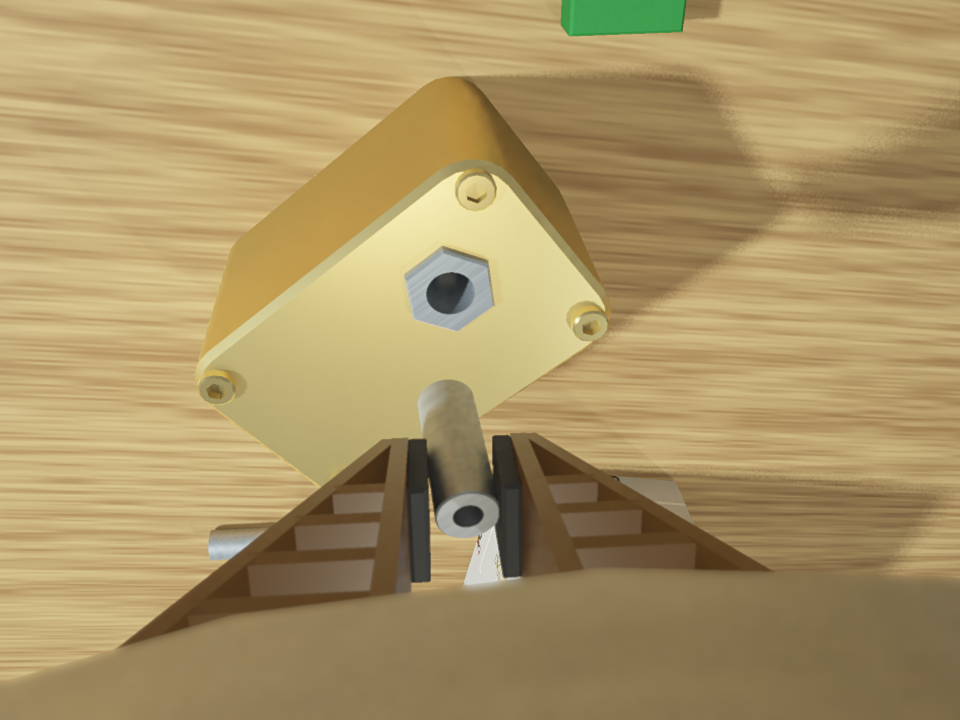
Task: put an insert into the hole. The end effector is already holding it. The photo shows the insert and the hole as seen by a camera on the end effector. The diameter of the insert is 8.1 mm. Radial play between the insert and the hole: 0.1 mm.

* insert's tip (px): (446, 402)
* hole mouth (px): (450, 293)
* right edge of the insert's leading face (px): (473, 397)
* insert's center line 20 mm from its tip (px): (465, 503)
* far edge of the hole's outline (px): (453, 314)
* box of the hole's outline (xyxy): [426, 272, 475, 314]
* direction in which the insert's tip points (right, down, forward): [-0.15, -0.58, 0.80]
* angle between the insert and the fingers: 19°
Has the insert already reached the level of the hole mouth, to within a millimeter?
no
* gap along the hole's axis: 2.72 cm
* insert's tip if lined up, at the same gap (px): (466, 392)
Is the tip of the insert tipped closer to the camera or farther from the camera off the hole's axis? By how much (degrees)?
closer, 1°
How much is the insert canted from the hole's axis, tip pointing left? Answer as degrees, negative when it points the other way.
2
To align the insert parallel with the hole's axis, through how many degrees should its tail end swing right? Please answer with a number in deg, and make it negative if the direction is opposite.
-2
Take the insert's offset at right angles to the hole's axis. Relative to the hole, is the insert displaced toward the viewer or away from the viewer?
Away from the viewer
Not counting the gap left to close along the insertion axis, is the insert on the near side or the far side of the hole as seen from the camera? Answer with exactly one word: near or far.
far
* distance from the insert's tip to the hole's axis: 0.32 cm
